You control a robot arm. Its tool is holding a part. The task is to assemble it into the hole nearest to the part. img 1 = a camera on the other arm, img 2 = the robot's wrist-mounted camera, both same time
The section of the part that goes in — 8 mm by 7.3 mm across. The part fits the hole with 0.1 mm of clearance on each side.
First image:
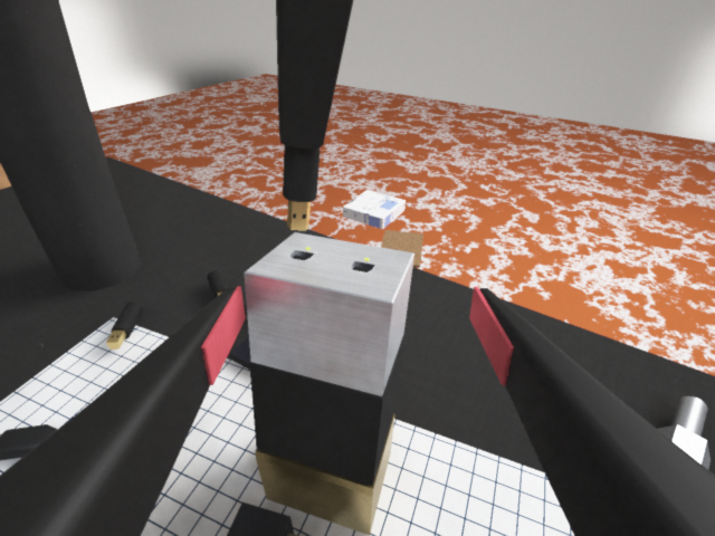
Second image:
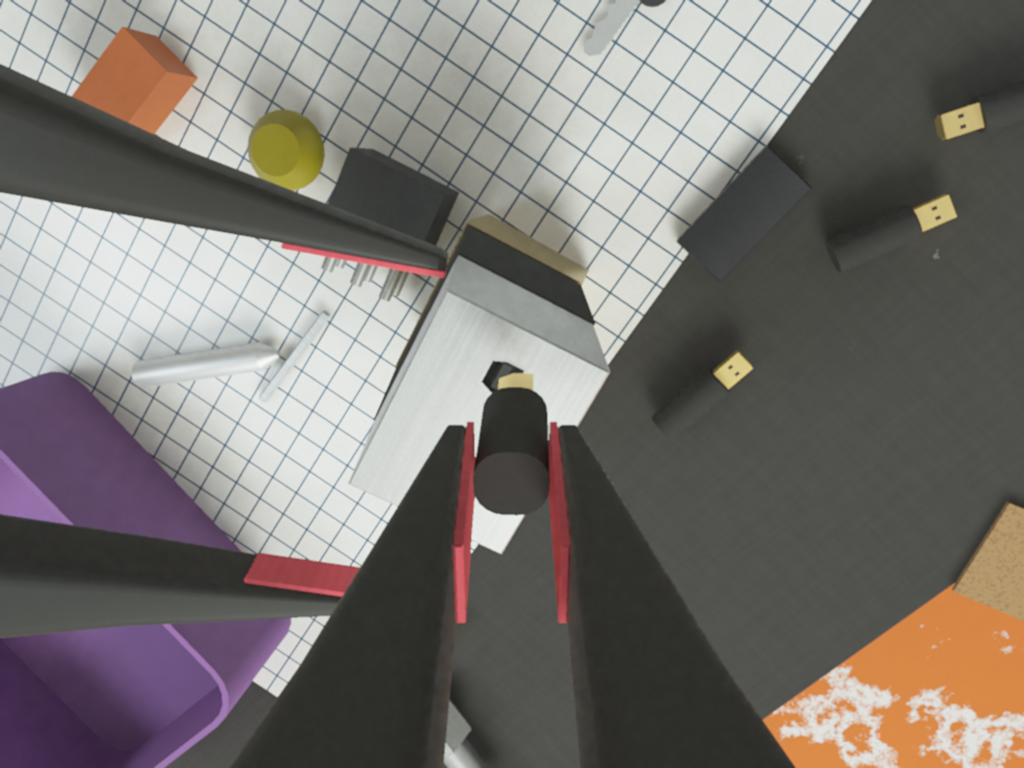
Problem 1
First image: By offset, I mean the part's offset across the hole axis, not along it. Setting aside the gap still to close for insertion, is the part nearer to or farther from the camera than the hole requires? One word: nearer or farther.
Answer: farther
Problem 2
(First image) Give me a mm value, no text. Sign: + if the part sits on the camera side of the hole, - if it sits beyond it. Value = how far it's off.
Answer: -3.3
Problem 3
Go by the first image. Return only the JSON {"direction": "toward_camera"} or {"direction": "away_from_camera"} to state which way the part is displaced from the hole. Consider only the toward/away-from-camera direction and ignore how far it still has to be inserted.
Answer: {"direction": "away_from_camera"}
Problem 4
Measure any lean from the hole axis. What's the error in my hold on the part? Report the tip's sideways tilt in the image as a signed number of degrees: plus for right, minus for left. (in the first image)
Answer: -3.4°
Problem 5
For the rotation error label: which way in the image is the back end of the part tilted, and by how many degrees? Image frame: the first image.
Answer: Right, 3.4°
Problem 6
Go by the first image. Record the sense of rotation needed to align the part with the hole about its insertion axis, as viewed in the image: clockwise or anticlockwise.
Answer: clockwise
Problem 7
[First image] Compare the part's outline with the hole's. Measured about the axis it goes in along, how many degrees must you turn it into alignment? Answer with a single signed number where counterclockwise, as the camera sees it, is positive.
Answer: -27.7 degrees
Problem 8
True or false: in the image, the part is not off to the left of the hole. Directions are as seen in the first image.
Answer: False
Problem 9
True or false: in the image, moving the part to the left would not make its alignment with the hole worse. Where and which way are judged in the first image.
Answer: False
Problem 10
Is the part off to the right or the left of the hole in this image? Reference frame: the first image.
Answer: The left
